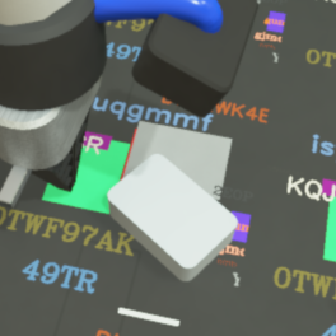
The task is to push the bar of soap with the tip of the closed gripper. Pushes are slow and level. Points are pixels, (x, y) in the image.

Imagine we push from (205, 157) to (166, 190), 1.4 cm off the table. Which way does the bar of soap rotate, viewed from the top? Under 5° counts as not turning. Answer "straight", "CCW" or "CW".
CCW
